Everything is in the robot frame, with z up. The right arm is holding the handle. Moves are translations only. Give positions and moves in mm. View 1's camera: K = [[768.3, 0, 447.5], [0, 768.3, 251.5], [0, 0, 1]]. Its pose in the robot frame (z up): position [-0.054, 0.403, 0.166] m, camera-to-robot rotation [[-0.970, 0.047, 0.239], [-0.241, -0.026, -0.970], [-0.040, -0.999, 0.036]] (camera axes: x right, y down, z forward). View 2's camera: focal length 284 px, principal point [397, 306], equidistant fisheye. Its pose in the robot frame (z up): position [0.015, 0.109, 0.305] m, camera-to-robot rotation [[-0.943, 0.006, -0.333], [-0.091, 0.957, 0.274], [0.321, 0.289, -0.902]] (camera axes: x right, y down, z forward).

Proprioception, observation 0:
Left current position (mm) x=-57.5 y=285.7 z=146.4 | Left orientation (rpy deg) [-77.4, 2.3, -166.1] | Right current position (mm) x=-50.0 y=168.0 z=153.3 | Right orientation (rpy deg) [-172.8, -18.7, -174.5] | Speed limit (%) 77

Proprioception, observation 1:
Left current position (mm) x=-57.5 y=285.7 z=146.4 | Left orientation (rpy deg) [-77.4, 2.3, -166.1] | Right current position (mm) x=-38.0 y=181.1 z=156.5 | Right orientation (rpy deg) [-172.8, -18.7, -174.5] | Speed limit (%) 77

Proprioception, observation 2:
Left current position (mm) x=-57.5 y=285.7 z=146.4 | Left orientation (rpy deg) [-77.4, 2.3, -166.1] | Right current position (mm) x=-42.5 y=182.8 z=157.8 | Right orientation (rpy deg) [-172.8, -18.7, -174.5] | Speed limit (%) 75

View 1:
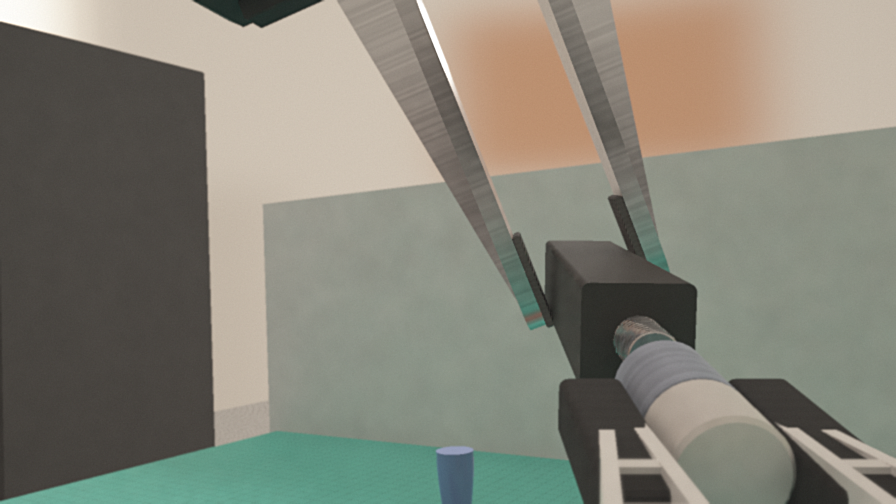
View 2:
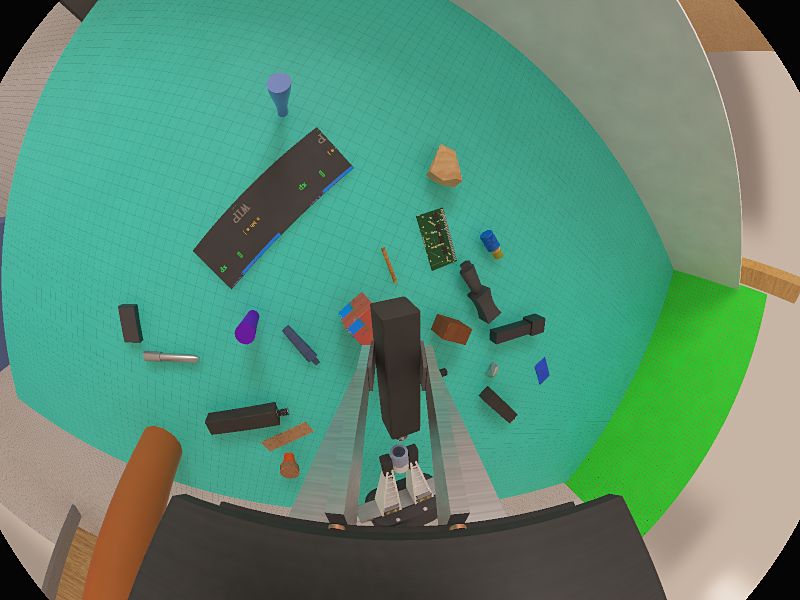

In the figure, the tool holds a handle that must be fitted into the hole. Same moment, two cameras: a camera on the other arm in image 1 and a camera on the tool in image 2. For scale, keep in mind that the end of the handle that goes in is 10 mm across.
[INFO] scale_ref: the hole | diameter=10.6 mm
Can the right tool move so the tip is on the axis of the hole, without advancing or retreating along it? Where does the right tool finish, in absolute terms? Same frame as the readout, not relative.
x=-38.8 y=184.1 z=159.8
